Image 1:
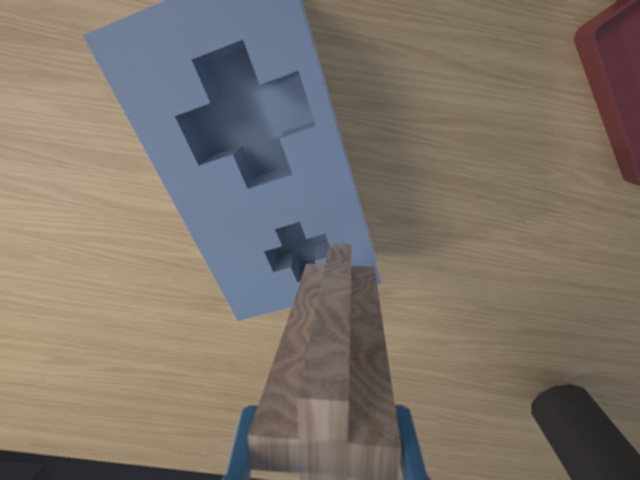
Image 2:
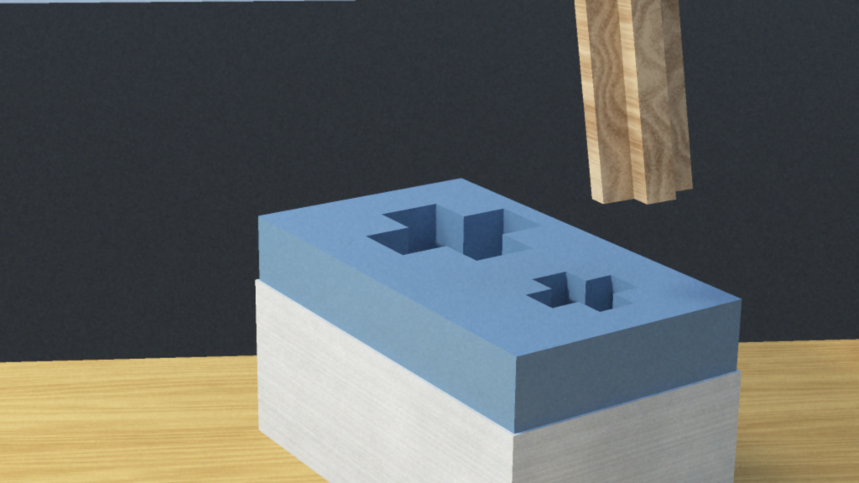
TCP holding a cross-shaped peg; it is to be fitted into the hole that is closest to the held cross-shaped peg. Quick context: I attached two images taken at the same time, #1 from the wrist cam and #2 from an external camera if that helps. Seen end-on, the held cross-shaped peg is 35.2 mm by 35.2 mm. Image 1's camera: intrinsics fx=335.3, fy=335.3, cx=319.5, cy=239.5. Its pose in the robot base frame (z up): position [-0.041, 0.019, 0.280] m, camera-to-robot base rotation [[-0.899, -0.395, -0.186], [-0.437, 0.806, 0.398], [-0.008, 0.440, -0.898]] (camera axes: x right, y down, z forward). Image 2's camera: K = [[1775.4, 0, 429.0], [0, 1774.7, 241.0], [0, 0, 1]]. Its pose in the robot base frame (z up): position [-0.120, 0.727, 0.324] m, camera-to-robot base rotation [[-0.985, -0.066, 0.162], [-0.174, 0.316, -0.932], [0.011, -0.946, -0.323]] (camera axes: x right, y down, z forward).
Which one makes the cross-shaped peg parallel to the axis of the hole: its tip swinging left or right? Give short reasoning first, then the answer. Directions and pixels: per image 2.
Tip at [642, 193]
50 mm back along its center line: [631, 58]
If it were straight, that would be at [649, 60]
The difference has a component of 18.0 px left
At about 2.8 px/mm, that's 18.0 / 2.8 = 6.4 mm
Its back end leans asin(6.4 / 50) = 7° that way, so its tip points right
Answer: Left
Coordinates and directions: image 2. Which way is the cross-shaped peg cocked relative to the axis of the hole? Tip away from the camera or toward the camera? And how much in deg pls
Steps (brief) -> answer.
Tip at [642, 193]
50 mm back along its center line: [631, 58]
If it were straight, that would be at [649, 60]
The difference has a component of 2.5 px away from the camera
At about 0.62 px/mm, that's 2.5 / 0.62 = 4.0 mm
Its back end leans asin(4.0 / 50) = 5° that way, so its tip points toward the camera
Answer: Toward, 5 degrees
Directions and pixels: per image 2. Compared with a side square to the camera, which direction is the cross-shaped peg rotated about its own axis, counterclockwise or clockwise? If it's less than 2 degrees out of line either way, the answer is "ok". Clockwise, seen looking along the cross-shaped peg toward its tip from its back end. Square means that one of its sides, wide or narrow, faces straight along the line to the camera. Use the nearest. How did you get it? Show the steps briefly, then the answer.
Across its tip, its midline runs from [597, 201] to [686, 186]
Square to the camera, that would run from [594, 197] to [690, 189]
So it's rolled about 22° counterclockwise
Answer: Counterclockwise
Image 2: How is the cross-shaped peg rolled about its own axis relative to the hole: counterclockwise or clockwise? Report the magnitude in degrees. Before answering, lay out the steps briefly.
Across its tip, its midline runs from [597, 201] to [686, 186]
Matched to the hole, that would run from [605, 203] to [678, 184]
So it's rolled about 17° clockwise
Answer: Clockwise, 17 degrees
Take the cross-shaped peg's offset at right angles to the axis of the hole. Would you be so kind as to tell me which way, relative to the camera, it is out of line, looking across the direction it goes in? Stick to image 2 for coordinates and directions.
Away from the camera
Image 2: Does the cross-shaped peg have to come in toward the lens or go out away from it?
in
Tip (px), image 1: [340, 274]
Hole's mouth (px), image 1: [298, 253]
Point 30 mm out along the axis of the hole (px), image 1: [294, 279]
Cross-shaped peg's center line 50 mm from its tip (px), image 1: [335, 329]
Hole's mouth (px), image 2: [582, 291]
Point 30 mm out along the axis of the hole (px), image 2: [585, 213]
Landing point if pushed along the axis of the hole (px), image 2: [637, 280]
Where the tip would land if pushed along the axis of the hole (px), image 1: [337, 245]
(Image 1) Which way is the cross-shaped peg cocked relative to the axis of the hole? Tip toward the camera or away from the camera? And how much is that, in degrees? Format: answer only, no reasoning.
Away, 7 degrees
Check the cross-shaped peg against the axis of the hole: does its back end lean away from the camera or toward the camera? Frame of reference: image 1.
Toward
